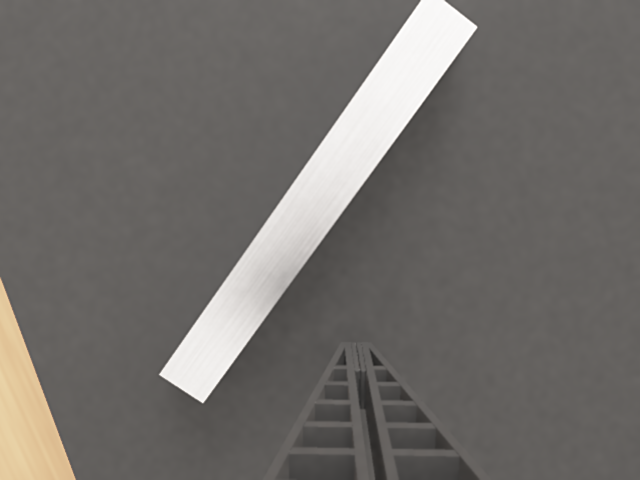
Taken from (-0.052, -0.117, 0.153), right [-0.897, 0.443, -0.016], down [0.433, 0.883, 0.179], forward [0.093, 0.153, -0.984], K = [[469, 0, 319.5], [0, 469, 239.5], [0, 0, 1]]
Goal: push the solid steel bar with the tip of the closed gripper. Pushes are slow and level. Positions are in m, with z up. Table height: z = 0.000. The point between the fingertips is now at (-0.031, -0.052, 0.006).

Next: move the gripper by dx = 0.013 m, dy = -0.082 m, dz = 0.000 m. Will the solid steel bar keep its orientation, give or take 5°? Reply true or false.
false

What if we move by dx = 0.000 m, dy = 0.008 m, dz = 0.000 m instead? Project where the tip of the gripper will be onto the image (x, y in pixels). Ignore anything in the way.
(365, 378)

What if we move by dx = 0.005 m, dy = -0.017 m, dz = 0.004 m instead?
(318, 327)

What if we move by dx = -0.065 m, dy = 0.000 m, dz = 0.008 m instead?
(551, 282)

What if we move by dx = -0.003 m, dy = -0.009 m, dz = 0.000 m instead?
(351, 332)
